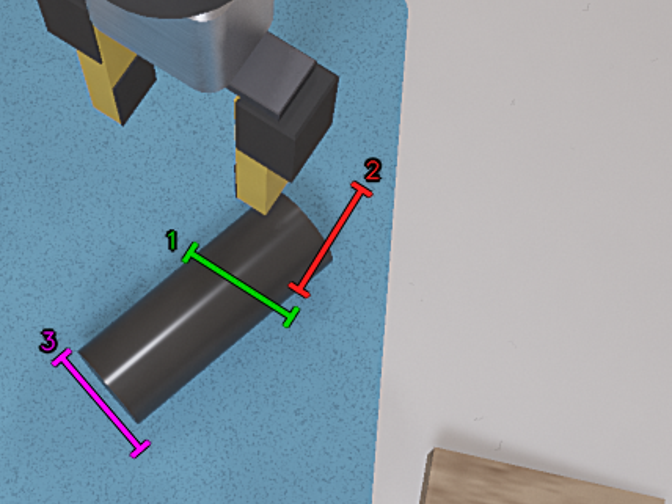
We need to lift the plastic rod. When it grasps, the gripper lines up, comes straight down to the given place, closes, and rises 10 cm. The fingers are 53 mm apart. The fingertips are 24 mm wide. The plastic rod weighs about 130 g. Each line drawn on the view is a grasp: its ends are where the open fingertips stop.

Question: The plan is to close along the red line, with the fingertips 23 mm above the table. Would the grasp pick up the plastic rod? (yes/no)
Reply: no
